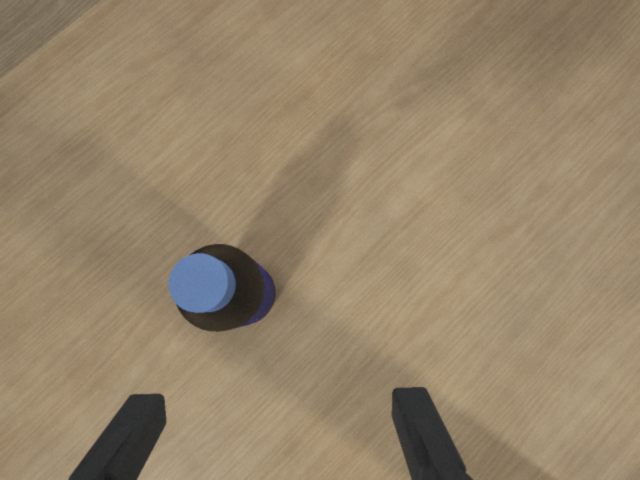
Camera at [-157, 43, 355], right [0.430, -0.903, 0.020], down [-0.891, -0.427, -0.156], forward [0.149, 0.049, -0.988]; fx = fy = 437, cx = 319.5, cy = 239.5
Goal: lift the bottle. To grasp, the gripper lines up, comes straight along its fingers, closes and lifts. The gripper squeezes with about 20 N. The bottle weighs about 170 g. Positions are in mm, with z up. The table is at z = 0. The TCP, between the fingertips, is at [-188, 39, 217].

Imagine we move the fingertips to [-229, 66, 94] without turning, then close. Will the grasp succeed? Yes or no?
No

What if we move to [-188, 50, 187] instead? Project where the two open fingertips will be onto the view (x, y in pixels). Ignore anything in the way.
[165, 378] and [350, 373]

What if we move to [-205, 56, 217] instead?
[88, 439] and [318, 432]

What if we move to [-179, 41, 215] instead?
[177, 380] and [397, 375]

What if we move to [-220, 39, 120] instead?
[197, 426] and [331, 423]
